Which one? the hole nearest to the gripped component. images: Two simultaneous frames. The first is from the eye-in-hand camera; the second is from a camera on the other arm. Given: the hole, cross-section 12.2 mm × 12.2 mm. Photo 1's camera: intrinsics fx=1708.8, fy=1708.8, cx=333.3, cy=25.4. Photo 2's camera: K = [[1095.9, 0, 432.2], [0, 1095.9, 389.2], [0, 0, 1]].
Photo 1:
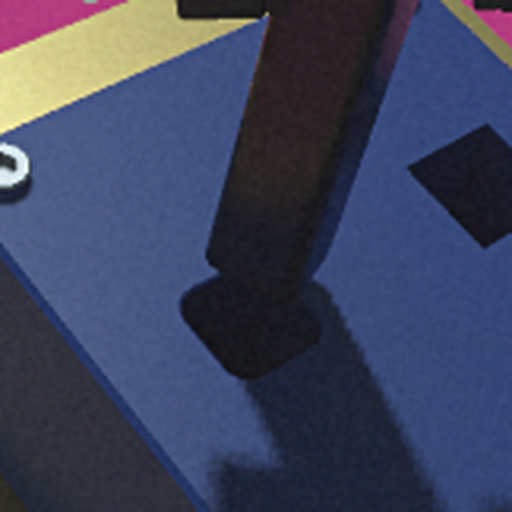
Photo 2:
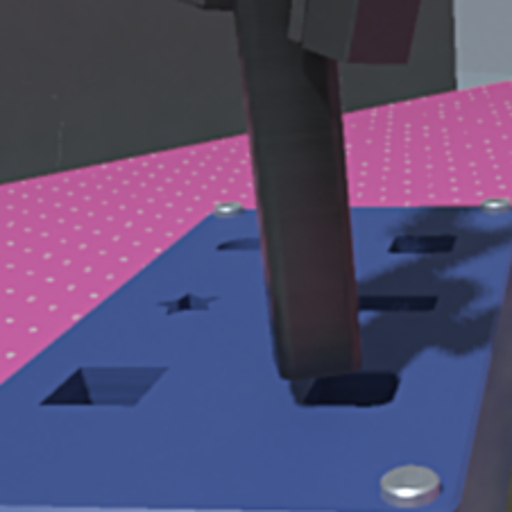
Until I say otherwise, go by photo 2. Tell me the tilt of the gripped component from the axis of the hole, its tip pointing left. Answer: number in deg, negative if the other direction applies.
0.0
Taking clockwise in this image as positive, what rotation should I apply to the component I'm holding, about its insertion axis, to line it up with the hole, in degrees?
+21.9°
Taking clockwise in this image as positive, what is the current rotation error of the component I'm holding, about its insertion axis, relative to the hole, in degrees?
-21.9°
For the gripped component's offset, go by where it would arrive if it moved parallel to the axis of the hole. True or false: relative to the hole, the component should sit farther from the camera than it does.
True
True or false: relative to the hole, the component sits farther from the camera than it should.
False
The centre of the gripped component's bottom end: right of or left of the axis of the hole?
Left
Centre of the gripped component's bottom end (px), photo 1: (268, 250)
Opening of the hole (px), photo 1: (251, 317)
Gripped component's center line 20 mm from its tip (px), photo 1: (306, 127)
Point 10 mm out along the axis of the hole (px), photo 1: (269, 261)
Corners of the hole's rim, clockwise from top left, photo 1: (171, 301), (260, 252), (331, 333), (241, 387)
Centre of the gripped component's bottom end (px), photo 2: (317, 361)
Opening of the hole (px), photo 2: (353, 387)
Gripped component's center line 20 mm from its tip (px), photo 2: (302, 212)
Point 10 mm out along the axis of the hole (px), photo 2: (347, 317)
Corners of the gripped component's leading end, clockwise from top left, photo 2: (270, 353), (350, 342), (366, 371), (281, 382)
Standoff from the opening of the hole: 5.1 mm
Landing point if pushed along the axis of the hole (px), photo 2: (320, 397)
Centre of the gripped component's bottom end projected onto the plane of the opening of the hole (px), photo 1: (259, 279)
